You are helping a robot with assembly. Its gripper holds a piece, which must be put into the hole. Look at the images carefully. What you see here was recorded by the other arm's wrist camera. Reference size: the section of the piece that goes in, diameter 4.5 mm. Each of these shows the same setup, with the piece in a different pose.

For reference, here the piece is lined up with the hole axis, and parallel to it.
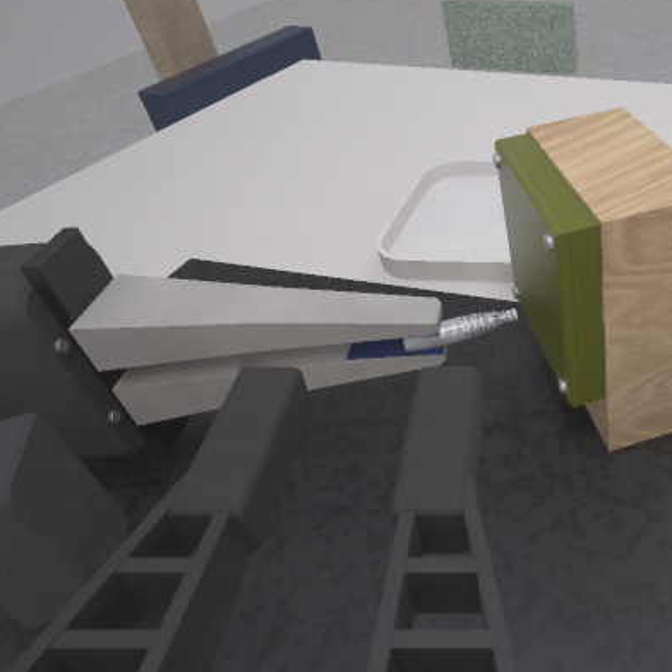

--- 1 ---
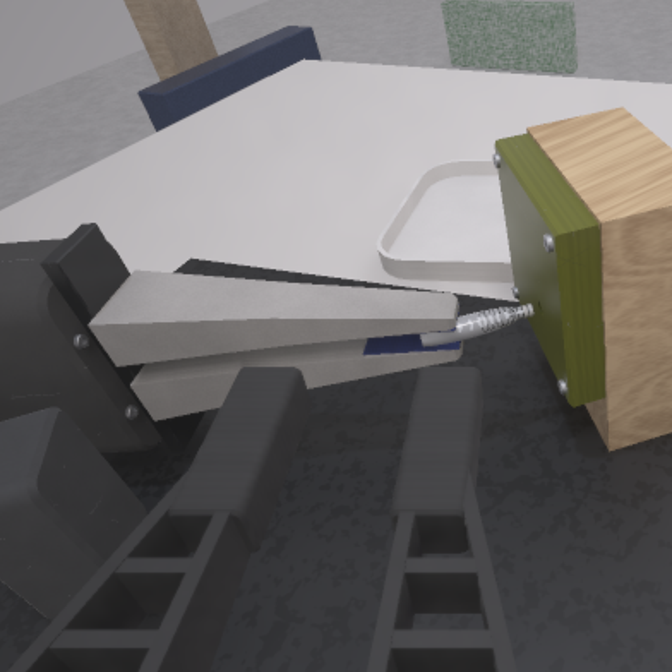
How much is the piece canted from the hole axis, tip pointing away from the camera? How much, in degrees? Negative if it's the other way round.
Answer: 0

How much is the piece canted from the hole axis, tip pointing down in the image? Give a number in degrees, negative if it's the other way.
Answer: 0

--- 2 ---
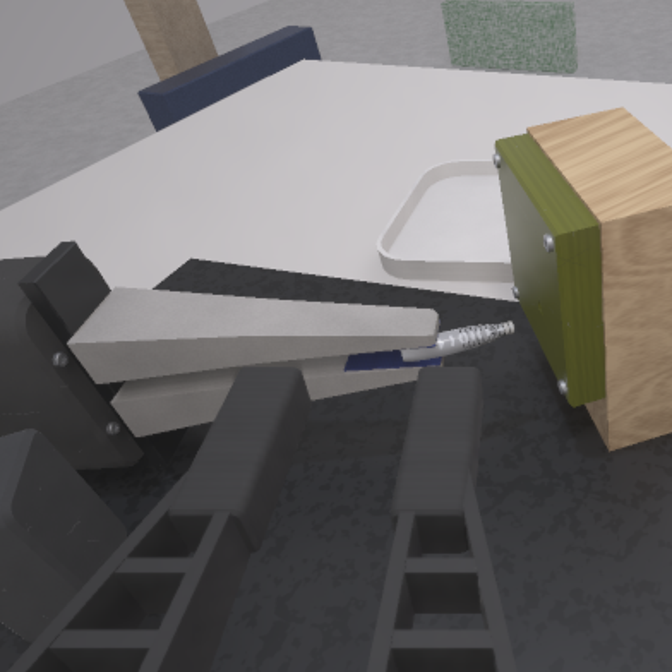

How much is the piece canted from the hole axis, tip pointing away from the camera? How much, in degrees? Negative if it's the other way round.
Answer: 3

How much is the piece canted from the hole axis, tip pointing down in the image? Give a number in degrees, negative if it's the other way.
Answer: 1

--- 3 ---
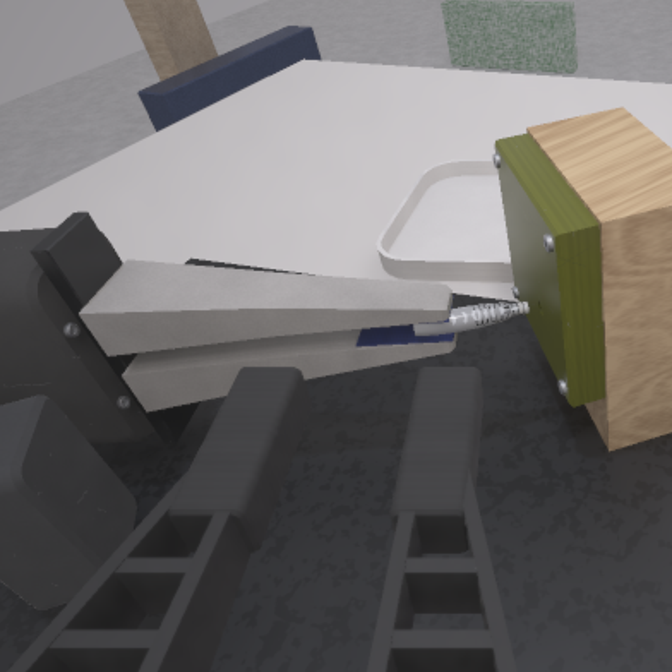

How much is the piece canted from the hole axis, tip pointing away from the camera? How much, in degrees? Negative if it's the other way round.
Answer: 1

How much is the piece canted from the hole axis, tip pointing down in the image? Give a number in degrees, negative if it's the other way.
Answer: 4
